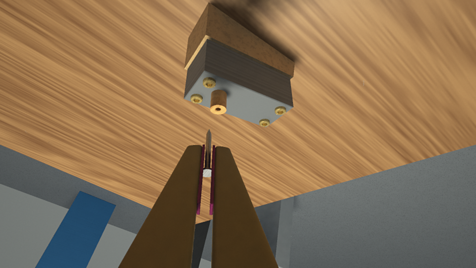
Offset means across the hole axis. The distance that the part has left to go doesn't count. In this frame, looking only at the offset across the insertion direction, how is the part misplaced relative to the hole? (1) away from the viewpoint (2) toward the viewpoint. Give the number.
2
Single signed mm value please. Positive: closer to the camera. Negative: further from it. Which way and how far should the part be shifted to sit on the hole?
-2.1
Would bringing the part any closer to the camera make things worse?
Yes
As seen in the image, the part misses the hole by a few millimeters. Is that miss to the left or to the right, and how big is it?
To the left, 4.1 mm
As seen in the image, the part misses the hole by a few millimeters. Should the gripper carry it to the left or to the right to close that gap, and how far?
To the right, 4.1 mm
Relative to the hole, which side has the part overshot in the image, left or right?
Left
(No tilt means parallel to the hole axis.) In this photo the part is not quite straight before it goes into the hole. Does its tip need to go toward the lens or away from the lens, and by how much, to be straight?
Toward the lens, 15°
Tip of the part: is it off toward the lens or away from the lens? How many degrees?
Away from the lens, 15°
